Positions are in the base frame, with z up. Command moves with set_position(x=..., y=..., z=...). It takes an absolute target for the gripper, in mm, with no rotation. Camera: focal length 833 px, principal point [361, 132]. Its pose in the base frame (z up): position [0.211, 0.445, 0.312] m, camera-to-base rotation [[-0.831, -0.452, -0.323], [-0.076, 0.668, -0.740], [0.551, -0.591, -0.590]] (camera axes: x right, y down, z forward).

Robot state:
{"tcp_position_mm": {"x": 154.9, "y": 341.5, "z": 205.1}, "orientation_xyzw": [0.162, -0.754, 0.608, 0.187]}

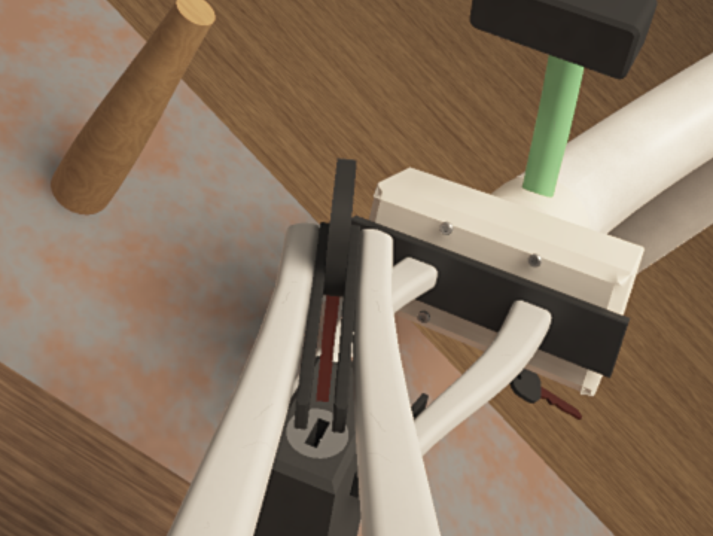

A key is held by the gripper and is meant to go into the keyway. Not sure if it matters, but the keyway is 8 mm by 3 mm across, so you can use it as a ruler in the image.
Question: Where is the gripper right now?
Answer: {"x": 154.9, "y": 341.5, "z": 205.1}

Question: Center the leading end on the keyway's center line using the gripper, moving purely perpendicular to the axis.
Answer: set_position(x=154.5, y=339.4, z=204.7)
